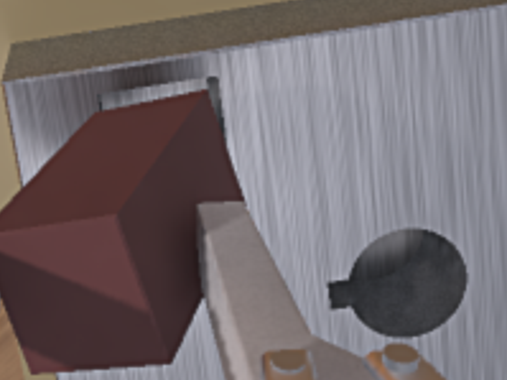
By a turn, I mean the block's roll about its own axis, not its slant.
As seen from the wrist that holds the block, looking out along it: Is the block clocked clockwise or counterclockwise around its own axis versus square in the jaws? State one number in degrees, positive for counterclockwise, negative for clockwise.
18.1

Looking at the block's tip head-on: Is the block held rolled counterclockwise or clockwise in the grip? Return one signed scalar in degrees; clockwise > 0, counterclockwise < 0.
18.1

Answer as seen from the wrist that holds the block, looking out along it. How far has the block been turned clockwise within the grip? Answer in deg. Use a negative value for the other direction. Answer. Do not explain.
-18.1

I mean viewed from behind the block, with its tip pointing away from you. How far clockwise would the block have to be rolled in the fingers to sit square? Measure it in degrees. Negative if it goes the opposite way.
18.1

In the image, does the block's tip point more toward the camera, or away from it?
away
